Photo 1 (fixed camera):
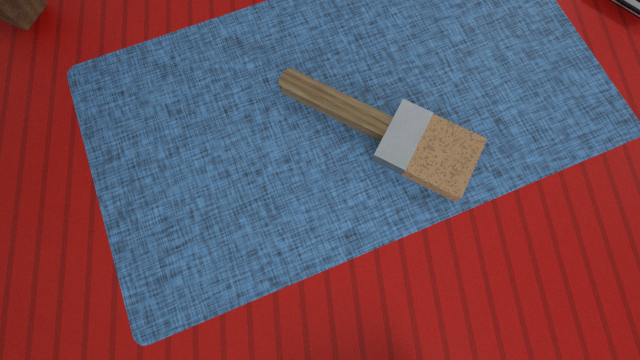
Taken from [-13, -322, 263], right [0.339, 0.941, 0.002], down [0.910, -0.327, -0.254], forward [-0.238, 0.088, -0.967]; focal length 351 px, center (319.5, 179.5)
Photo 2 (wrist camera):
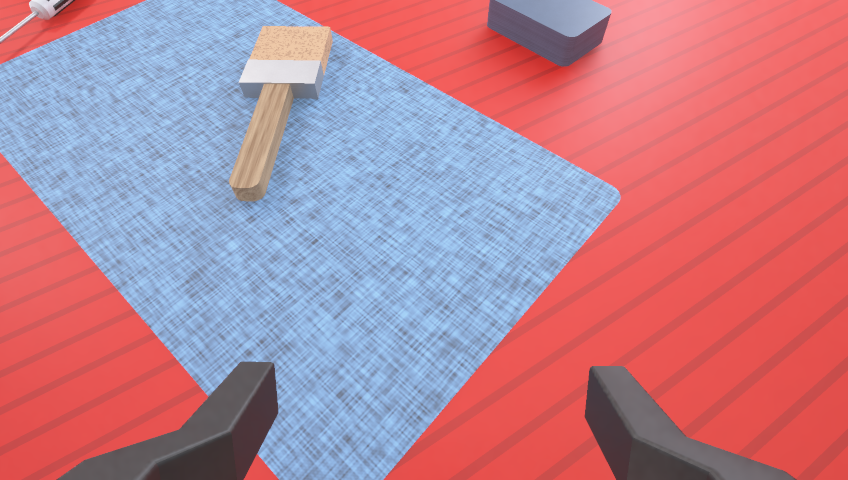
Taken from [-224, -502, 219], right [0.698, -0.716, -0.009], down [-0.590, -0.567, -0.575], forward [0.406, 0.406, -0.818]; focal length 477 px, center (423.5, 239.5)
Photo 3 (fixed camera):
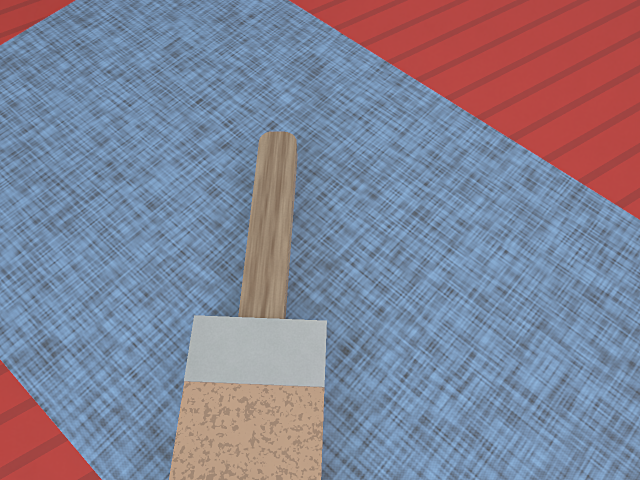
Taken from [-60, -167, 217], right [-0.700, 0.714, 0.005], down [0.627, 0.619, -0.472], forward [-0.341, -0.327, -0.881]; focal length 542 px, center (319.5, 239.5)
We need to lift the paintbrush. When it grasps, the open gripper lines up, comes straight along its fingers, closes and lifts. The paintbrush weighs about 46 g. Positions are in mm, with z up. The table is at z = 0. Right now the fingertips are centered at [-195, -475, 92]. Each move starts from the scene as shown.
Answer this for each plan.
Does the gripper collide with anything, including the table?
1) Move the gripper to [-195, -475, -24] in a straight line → Yes
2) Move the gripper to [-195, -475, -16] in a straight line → Yes
